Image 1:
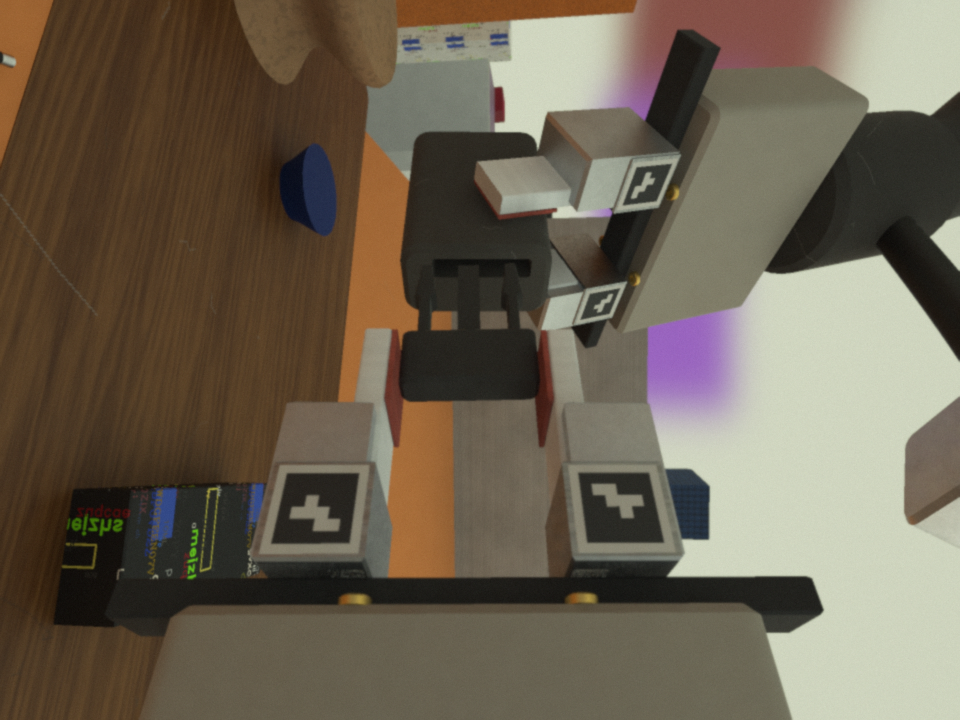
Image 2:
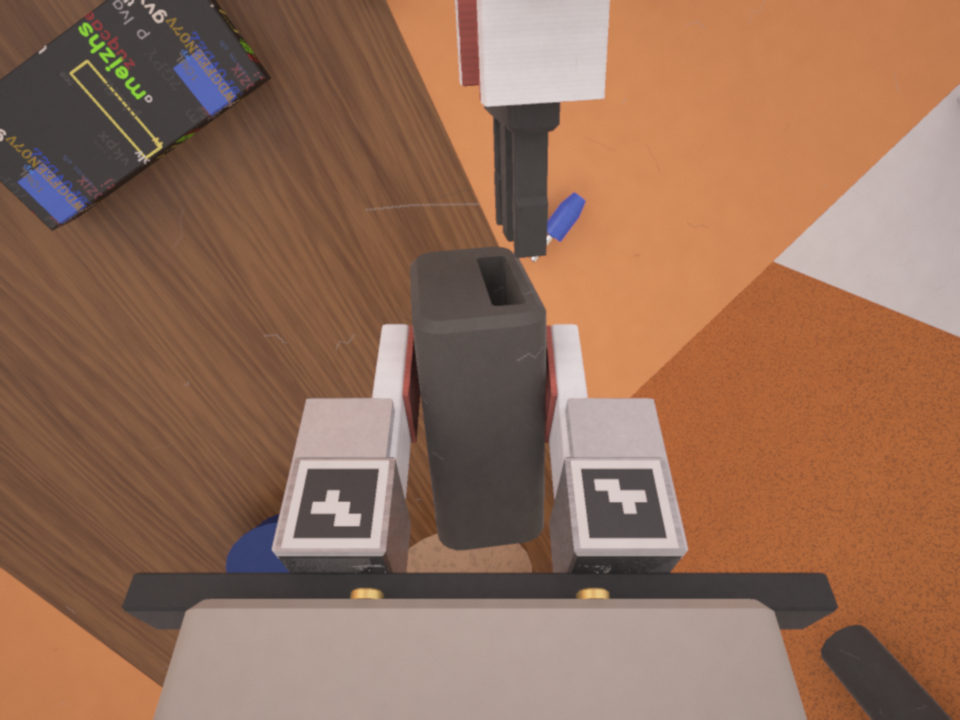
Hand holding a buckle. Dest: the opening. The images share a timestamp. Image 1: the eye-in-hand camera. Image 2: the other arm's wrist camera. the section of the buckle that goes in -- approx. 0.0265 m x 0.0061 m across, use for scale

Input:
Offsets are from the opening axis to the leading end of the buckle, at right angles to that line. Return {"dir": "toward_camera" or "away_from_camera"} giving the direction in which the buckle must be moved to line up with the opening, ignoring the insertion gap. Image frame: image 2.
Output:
{"dir": "toward_camera"}
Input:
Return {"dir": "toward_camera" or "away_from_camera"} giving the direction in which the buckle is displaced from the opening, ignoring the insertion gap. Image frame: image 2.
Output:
{"dir": "away_from_camera"}
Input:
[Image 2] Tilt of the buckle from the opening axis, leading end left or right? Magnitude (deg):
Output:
0 degrees
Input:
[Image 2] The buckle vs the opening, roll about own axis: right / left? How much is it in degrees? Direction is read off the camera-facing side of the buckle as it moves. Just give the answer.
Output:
right, 1 degree
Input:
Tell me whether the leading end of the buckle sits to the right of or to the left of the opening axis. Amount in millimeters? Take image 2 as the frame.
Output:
right, 4.4 mm
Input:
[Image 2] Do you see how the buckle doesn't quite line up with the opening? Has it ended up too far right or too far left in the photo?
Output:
It's ended up too far right.
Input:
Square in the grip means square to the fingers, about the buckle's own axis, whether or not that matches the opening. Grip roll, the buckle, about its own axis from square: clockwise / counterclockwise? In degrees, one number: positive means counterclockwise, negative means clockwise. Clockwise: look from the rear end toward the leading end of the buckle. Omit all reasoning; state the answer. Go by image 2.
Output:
2
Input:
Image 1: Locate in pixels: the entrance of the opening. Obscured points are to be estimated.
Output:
(481, 268)
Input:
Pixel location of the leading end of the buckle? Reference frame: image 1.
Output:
(468, 272)
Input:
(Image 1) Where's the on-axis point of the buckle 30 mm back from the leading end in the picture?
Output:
(469, 363)
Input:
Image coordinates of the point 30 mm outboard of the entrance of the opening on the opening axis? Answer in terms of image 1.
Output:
(483, 352)
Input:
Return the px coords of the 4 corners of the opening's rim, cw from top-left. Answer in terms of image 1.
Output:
(431, 258), (532, 259), (530, 277), (432, 277)
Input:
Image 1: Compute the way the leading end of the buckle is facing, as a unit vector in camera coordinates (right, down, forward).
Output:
[-0.02, -0.78, 0.63]
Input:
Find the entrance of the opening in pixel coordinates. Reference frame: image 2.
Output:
(499, 278)
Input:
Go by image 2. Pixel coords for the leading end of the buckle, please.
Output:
(519, 237)
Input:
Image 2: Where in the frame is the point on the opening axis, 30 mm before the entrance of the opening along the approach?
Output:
(494, 126)
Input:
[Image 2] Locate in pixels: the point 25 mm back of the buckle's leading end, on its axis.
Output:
(518, 108)
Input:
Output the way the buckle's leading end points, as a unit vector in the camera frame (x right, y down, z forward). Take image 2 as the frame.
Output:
[0.04, 0.86, 0.51]
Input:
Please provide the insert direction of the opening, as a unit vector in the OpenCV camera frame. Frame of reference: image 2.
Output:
[0.05, 0.86, 0.50]
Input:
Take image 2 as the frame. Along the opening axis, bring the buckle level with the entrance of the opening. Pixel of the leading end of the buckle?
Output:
(519, 270)
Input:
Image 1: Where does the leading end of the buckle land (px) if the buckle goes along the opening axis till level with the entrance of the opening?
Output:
(468, 254)
